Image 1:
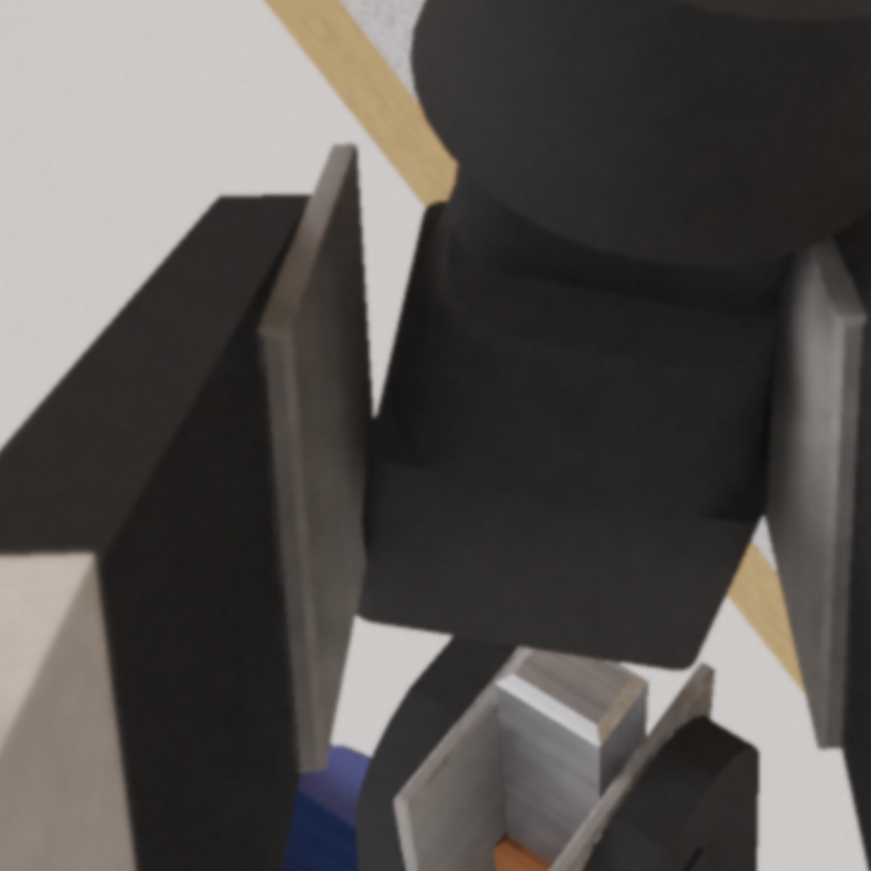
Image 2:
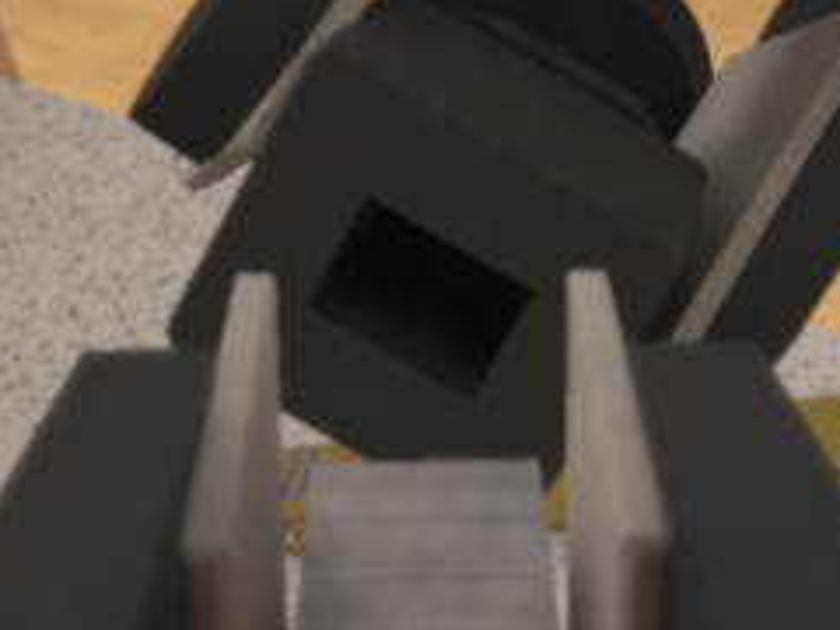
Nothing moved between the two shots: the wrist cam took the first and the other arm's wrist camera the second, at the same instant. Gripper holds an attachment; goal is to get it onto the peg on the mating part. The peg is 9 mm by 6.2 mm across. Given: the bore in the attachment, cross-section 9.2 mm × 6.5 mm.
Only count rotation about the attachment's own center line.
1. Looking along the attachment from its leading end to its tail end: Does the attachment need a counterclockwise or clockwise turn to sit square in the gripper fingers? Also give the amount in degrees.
Clockwise, 8°

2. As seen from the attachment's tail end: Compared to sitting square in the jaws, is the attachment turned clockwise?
Yes

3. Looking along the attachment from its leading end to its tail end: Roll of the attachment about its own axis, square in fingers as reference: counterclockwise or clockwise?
Counterclockwise
